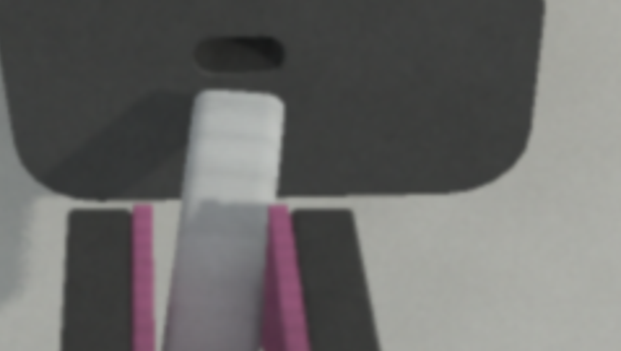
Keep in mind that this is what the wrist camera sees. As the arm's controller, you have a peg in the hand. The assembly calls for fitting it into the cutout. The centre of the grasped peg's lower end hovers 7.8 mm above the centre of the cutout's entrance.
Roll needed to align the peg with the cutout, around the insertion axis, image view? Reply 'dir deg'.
ccw 4
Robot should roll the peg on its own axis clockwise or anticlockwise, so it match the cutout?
anticlockwise
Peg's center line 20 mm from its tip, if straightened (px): (236, 218)
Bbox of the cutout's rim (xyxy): [193, 37, 284, 74]
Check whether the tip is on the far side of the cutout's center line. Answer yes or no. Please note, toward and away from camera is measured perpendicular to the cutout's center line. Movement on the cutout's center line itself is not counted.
Yes
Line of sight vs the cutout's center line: 37 degrees
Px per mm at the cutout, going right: 8.2
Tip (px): (239, 106)
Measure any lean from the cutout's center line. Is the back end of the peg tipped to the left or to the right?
left
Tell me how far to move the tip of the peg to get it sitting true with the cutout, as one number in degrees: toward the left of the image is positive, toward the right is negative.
4°
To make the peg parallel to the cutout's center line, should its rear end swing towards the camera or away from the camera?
Towards
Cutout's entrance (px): (239, 56)
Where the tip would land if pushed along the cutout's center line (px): (240, 66)
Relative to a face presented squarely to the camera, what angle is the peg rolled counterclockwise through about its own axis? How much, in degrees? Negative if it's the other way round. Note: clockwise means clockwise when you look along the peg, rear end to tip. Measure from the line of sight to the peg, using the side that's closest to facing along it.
3
